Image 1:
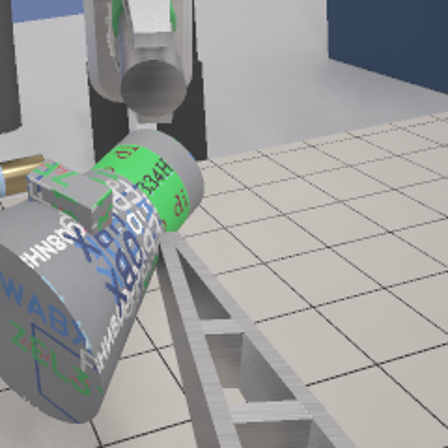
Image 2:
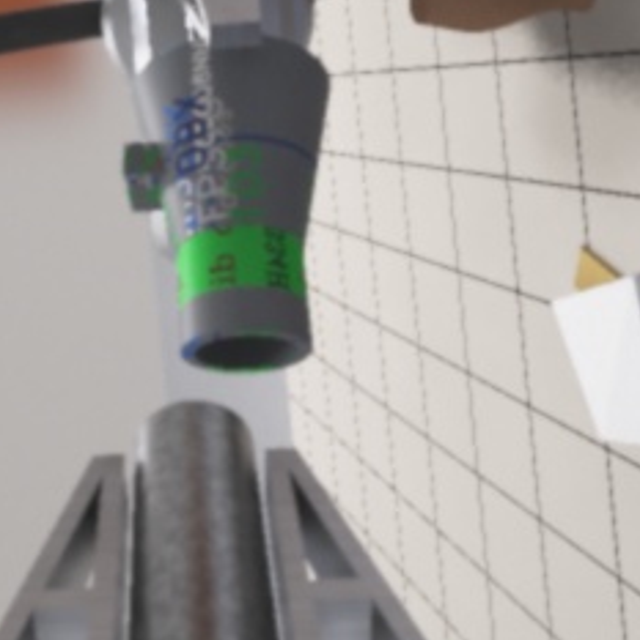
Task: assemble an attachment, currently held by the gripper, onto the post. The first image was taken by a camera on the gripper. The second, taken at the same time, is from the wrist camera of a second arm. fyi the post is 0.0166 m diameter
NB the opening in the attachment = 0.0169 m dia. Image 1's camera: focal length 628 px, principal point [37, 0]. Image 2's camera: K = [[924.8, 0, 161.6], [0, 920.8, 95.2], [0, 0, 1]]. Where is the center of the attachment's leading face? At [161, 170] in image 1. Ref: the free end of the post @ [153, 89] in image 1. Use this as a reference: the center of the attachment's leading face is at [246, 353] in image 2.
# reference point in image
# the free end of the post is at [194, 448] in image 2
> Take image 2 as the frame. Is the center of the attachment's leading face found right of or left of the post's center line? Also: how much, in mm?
right, 9.0 mm

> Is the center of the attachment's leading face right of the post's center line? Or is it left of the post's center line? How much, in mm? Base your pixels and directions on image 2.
right, 9.0 mm

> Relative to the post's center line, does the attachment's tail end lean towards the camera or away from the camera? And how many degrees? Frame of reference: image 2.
towards, 35°

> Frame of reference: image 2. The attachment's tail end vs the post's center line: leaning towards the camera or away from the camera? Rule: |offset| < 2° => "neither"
towards
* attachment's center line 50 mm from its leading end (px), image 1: [14, 325]
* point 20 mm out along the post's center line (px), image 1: [159, 134]
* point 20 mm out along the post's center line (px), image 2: [190, 358]
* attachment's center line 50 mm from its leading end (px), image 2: [231, 95]
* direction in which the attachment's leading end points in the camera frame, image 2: [0.01, 0.83, -0.56]
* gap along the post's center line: 21.0 mm
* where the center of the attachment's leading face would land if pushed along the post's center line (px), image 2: [259, 447]
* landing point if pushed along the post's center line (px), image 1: [154, 119]

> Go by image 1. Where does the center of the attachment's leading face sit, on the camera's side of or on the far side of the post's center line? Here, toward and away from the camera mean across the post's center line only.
far side

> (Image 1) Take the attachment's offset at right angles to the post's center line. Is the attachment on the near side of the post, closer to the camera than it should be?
No
